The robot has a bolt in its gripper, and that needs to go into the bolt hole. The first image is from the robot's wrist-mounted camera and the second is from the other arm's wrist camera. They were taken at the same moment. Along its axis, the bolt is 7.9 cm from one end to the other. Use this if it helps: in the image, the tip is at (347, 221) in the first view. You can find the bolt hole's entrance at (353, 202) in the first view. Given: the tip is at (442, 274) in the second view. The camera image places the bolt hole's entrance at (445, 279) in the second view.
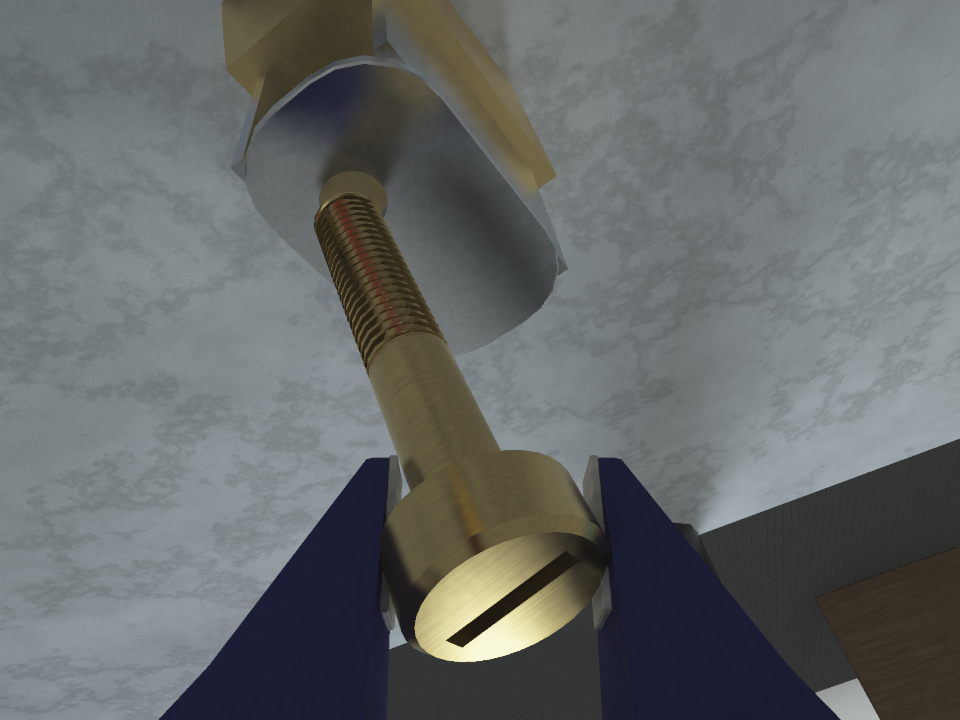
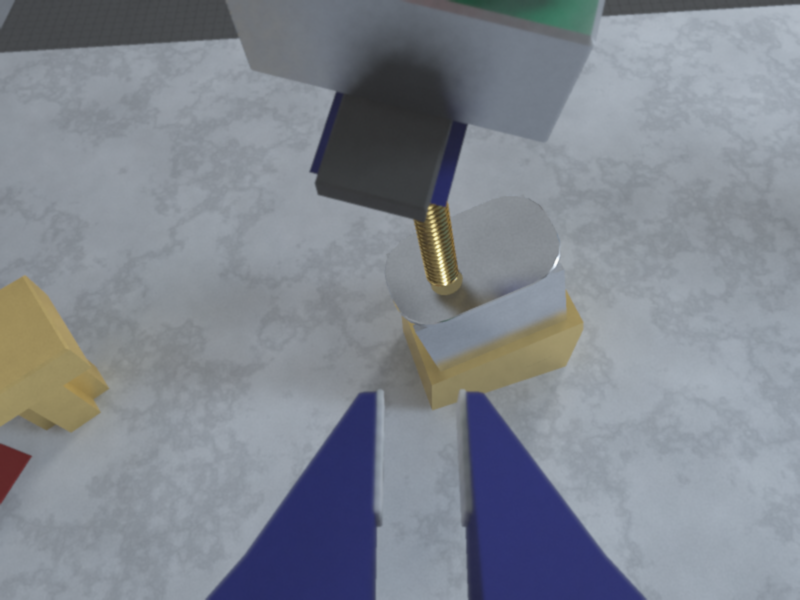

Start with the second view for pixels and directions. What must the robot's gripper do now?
Tilt the bolt's rear end 8 deg left and 10 deg closer to the camera, pivoting on its tip. Move the bolt 1.0 mm farther from the camera. Then slide it straight in.
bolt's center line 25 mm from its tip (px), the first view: (382, 301)
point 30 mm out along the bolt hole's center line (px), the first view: (351, 297)
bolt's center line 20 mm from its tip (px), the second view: (435, 235)
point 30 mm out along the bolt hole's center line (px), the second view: (427, 237)
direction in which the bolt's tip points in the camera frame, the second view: [0.17, 0.59, 0.79]
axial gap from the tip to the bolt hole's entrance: 6.3 mm
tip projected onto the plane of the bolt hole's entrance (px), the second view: (445, 282)
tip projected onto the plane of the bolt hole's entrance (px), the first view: (348, 204)
